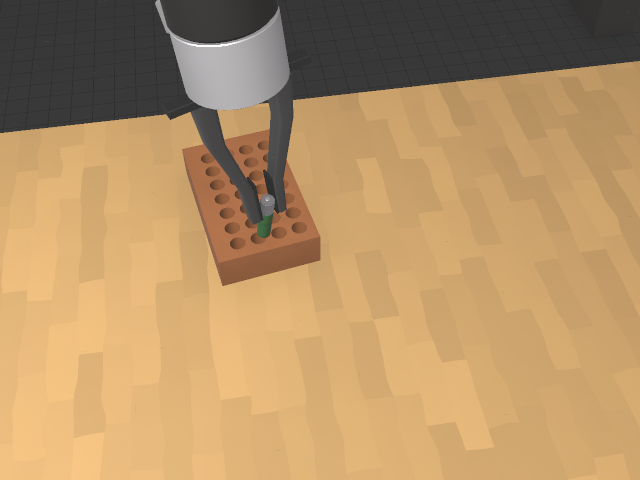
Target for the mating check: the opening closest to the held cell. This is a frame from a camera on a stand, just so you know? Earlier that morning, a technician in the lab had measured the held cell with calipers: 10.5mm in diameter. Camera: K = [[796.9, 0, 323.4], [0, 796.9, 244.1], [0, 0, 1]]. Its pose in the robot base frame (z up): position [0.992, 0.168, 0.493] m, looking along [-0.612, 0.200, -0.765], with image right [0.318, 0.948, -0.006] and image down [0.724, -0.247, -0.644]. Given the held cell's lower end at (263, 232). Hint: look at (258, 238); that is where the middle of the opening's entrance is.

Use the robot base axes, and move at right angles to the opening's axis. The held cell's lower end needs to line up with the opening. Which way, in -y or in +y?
-y

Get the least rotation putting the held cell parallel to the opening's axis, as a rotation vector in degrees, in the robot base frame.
[5, -11, 0]

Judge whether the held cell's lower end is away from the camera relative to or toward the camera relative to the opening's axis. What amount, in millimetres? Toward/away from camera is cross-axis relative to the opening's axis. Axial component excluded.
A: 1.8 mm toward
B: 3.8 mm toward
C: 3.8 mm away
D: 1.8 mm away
D

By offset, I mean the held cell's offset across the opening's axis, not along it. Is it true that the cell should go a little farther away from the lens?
No

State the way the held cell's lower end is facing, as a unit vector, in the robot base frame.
[-0.18, -0.09, -0.98]

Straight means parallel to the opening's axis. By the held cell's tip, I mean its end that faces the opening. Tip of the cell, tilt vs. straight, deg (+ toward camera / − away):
-9°

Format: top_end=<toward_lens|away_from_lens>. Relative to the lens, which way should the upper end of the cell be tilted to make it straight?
top_end=away_from_lens

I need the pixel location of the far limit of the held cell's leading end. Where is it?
(263, 226)

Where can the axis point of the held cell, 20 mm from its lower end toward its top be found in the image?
(265, 218)

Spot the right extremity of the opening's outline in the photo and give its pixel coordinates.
(266, 237)

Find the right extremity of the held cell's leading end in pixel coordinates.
(270, 232)

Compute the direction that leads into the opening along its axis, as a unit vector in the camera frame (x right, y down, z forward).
[0.01, 0.64, 0.76]

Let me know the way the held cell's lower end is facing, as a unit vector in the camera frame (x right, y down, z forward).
[-0.13, 0.52, 0.84]

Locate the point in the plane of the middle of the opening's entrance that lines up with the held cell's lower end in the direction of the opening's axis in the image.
(263, 235)

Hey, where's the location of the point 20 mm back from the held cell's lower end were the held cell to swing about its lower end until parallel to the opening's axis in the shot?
(261, 214)
